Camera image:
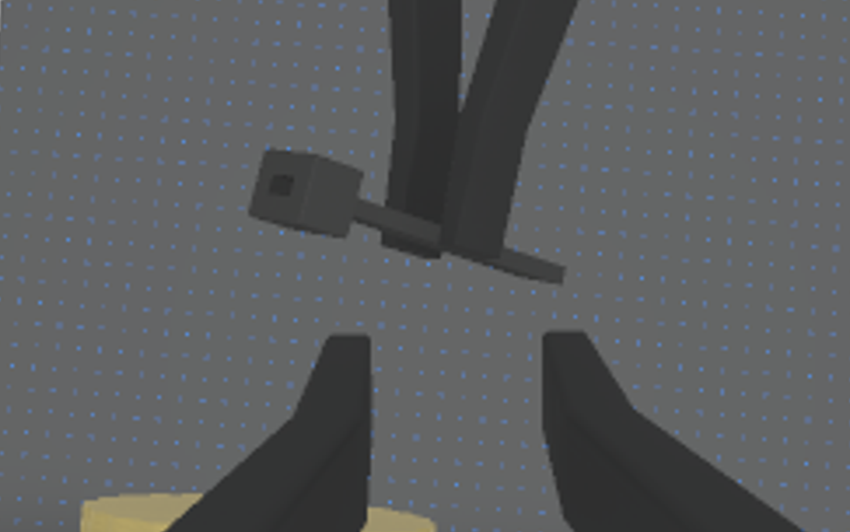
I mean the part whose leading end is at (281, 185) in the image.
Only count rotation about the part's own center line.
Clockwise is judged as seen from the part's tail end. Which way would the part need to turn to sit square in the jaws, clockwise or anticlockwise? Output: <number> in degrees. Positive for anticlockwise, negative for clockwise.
-6

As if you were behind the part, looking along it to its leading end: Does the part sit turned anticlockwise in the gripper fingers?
Yes
